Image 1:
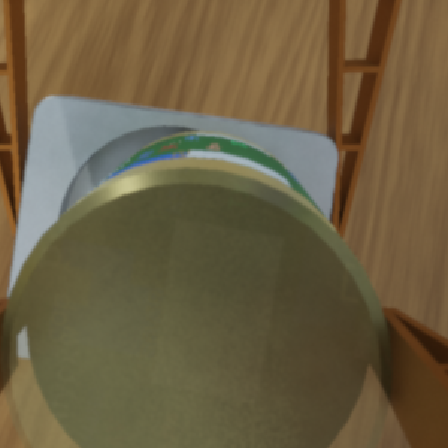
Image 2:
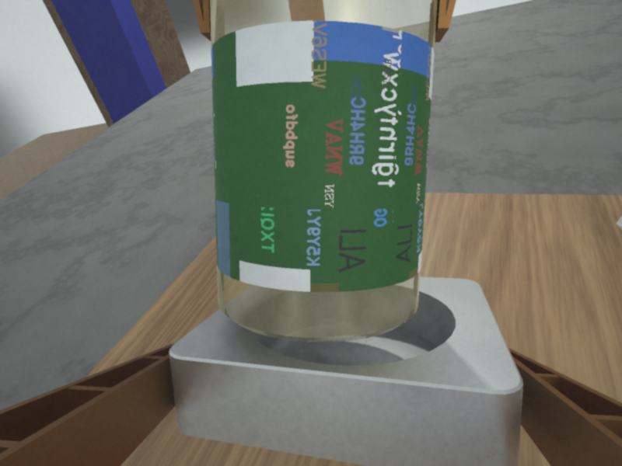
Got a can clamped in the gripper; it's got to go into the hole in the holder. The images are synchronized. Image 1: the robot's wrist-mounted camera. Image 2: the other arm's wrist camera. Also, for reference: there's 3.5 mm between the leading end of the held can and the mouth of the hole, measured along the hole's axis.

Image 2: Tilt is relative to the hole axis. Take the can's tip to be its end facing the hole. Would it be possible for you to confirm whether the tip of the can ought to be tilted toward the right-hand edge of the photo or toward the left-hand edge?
It ought to be tilted toward the right-hand edge.
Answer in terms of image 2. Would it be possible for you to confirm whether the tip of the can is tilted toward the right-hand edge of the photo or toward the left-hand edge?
It is tilted toward the left-hand edge.
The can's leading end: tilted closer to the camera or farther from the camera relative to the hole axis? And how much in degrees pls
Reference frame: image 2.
Closer, 1 degree
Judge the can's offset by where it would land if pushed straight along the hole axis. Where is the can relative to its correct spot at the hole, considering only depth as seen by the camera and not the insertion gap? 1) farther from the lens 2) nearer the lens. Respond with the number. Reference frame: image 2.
1
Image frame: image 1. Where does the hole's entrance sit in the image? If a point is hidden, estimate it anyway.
(167, 237)
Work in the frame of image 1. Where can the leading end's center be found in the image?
(203, 241)
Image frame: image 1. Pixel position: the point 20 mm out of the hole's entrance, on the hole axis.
(165, 253)
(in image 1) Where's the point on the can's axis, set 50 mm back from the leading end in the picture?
(197, 297)
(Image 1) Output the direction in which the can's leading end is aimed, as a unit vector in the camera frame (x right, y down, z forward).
[0.12, -0.01, 0.99]
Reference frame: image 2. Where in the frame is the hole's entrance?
(349, 312)
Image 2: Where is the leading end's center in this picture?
(317, 301)
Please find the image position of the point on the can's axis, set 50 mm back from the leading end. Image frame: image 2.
(321, 129)
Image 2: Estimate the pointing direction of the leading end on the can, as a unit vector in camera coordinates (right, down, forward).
[-0.02, 0.99, 0.16]
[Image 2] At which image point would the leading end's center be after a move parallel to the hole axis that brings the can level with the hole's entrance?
(318, 312)
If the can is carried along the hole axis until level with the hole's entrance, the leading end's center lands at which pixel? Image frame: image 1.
(202, 239)
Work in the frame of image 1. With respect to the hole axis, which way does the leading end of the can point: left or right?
Right
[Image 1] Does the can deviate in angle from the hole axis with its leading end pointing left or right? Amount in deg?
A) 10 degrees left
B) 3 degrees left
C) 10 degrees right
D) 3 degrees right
D
